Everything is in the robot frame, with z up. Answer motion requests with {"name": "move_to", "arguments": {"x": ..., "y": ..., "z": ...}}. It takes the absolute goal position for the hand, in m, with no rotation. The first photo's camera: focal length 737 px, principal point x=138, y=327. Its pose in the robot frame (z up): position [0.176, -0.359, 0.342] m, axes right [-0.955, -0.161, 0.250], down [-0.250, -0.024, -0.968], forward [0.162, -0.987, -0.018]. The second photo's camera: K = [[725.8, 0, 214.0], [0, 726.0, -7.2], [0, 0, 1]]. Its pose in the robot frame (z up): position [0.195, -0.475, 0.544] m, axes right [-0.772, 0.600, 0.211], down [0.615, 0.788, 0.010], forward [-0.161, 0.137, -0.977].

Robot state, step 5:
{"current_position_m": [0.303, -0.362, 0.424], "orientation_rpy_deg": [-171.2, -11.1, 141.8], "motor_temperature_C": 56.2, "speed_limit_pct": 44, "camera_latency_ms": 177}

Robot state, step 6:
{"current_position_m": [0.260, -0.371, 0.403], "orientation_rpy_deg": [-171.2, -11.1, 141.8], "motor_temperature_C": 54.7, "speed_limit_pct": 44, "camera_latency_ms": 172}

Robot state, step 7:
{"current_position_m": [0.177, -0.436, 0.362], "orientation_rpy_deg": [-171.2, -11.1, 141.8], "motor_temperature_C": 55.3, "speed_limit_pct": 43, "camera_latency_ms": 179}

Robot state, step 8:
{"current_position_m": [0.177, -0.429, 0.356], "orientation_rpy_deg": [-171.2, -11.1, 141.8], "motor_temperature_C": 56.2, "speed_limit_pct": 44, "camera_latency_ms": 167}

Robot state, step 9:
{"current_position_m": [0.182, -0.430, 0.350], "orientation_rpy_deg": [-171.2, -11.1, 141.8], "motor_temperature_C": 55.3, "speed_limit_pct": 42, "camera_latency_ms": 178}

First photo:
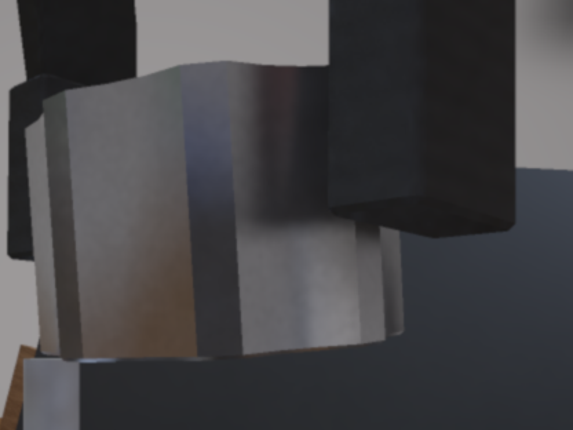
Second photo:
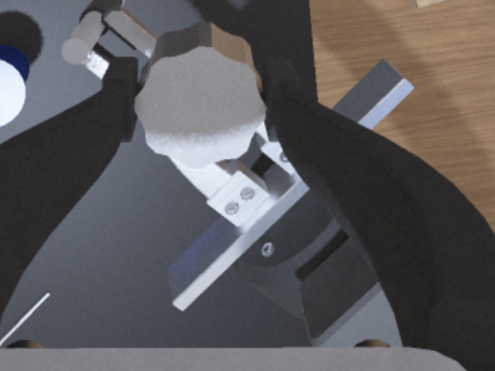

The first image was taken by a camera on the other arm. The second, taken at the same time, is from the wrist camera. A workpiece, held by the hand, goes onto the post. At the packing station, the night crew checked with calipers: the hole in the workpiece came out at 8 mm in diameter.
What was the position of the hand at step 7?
[0.177, -0.436, 0.362]
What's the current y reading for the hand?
-0.430
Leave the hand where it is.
{"name": "move_to", "arguments": {"x": 0.182, "y": -0.430, "z": 0.350}}
